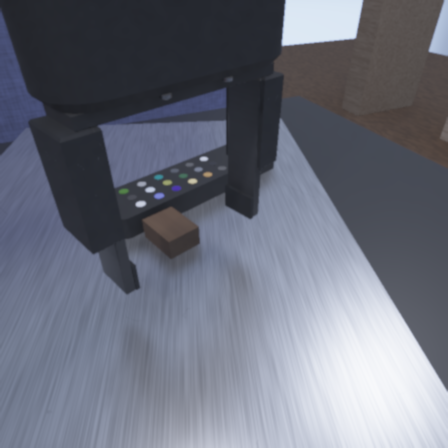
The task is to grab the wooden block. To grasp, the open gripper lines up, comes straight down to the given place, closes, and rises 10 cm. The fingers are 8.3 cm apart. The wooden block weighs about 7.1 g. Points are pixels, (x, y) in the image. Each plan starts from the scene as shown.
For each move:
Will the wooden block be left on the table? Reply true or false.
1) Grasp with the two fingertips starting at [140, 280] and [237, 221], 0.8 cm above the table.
false
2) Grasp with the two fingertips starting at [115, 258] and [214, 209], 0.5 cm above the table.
false
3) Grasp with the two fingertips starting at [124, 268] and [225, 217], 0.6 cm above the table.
false
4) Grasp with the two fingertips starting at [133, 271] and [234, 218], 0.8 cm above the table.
false
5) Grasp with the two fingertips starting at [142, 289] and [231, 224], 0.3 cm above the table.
false
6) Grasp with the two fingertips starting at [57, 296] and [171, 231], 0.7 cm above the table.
true
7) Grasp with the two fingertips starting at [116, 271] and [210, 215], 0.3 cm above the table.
false
